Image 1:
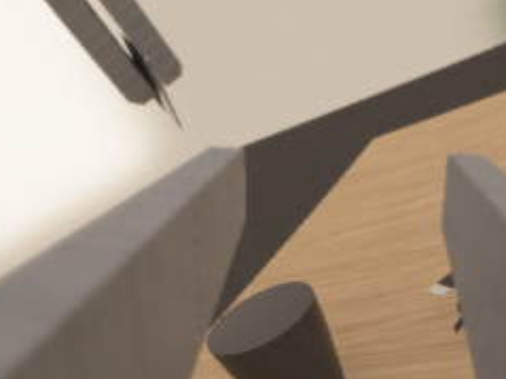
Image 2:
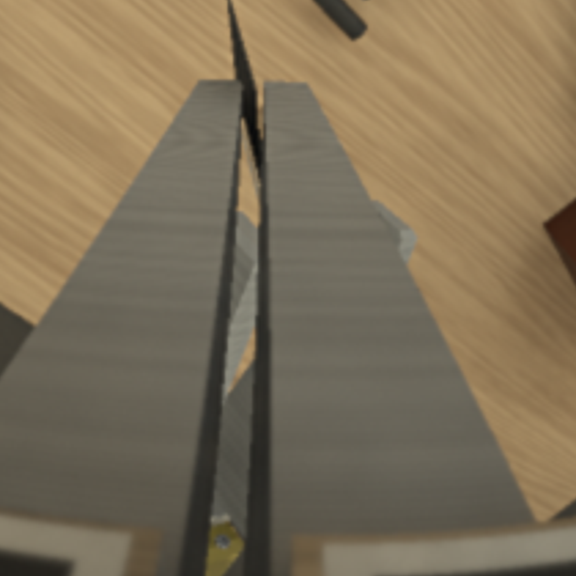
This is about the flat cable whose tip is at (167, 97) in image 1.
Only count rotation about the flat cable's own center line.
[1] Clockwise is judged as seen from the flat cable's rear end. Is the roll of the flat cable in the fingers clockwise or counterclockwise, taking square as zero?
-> counterclockwise
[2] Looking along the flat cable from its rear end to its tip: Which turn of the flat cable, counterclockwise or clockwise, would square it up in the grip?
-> clockwise
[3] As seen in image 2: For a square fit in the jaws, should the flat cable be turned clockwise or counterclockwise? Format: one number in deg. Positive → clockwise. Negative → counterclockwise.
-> 13
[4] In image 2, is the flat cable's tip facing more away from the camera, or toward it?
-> away
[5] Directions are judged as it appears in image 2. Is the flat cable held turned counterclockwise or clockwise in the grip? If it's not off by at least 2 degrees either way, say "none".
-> counterclockwise
